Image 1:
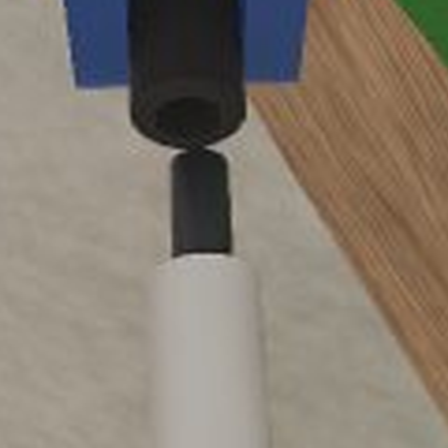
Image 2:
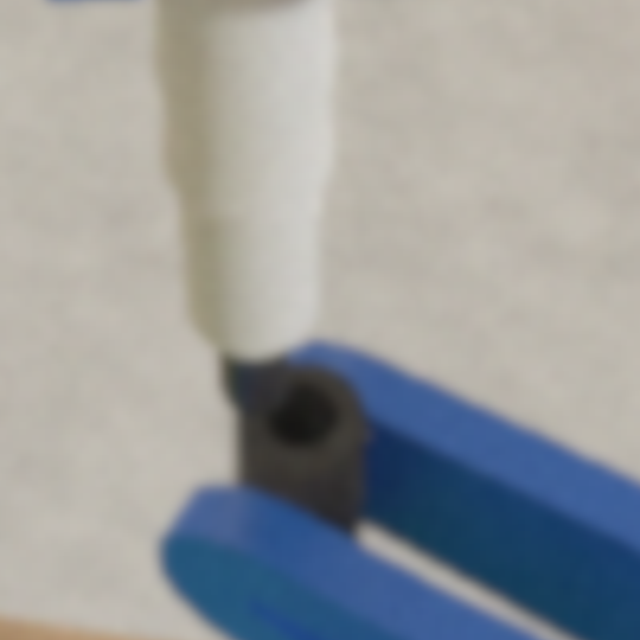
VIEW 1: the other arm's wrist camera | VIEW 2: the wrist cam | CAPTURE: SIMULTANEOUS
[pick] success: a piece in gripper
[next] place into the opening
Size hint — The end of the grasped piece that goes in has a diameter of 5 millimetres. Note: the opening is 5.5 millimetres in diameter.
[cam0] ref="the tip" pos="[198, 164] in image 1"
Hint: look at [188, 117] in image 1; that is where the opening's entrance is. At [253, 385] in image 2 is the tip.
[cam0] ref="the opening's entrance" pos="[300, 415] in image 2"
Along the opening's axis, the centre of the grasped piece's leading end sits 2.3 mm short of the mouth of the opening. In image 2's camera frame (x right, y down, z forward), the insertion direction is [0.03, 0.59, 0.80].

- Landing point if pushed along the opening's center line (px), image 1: [197, 141]
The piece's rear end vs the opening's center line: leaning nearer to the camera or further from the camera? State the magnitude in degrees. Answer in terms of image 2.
Nearer, 0.4 degrees
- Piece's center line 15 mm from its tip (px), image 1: [205, 323]
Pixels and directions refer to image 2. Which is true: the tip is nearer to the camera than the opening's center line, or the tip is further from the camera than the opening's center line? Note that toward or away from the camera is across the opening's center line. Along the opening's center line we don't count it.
Further
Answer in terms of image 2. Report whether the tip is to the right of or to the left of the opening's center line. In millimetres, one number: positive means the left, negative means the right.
3.3
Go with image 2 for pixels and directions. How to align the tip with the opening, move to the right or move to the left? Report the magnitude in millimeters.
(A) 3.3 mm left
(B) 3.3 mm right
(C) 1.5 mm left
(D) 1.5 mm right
B
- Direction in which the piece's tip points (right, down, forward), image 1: [-0.03, -0.83, 0.56]
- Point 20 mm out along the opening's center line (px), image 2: [301, 260]
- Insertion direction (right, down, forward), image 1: [-0.02, -0.83, 0.56]
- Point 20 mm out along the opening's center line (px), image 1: [194, 334]
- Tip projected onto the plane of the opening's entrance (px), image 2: [253, 402]
